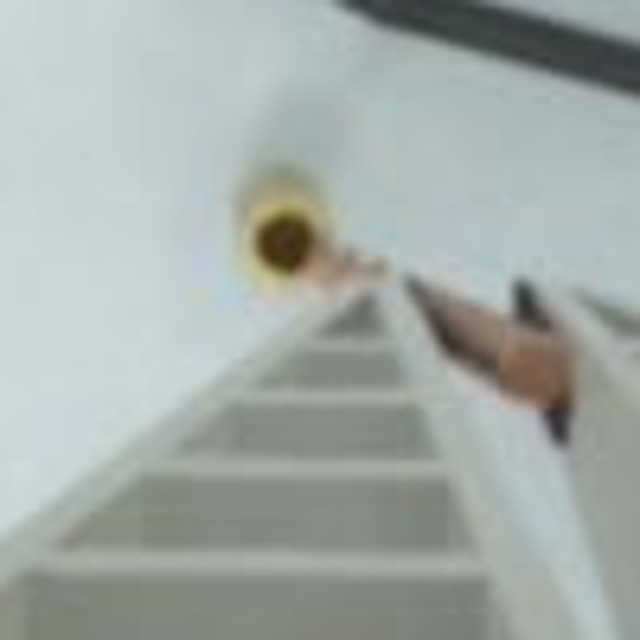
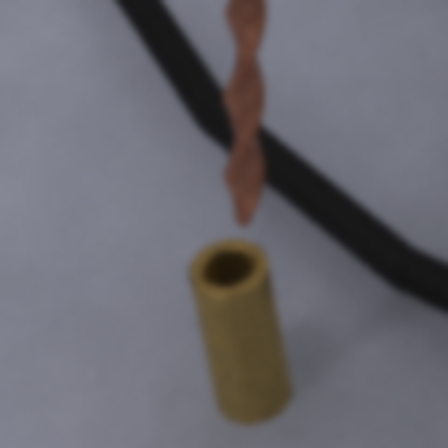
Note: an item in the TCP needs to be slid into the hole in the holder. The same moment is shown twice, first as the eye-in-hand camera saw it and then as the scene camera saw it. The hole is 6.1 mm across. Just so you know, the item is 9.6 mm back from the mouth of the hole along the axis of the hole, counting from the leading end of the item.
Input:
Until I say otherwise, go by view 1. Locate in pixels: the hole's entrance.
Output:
[286, 244]
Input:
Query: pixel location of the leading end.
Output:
[327, 262]
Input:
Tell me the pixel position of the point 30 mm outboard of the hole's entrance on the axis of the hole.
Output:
[300, 308]
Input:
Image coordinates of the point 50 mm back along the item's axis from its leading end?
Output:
[451, 327]
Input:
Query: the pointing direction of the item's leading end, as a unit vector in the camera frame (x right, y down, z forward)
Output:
[-0.12, -0.09, 0.99]
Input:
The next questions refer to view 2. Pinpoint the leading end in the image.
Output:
[242, 213]
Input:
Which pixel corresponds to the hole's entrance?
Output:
[227, 265]
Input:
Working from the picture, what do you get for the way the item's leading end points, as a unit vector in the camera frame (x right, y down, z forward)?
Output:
[-0.04, 0.83, 0.55]
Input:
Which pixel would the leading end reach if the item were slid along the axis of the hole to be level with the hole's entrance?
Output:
[254, 271]
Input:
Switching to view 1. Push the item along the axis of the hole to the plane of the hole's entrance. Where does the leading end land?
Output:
[321, 244]
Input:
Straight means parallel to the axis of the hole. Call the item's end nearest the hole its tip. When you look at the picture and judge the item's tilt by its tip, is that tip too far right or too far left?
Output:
The tip is too far left.
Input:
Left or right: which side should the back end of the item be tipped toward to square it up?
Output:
Left
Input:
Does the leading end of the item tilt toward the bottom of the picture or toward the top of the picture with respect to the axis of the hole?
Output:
Down
